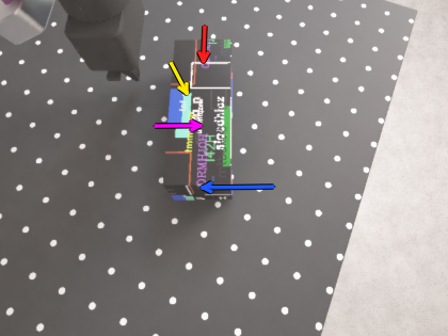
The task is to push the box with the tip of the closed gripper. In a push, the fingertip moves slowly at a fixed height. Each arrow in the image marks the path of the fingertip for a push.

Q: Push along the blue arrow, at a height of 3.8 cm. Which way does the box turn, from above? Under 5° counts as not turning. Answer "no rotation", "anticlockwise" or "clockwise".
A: clockwise
